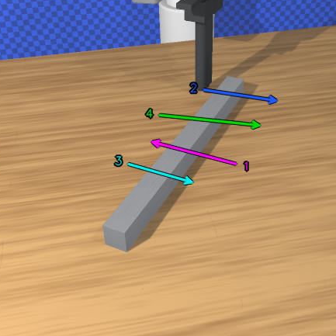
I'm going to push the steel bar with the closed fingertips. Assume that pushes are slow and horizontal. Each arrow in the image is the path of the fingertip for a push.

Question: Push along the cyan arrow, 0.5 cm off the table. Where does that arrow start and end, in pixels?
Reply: From [128, 164] to [191, 182]

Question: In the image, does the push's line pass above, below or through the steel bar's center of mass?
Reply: Below it

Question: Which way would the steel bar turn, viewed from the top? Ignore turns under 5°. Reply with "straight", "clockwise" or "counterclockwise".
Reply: counterclockwise
